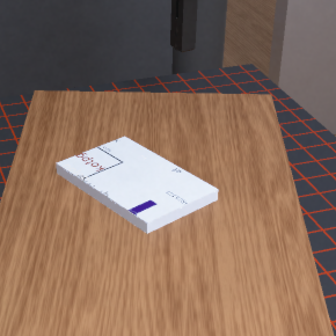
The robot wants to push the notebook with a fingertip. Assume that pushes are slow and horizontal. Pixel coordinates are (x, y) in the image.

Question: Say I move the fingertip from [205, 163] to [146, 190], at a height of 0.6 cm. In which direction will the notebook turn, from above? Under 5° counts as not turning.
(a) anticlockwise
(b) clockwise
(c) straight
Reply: b
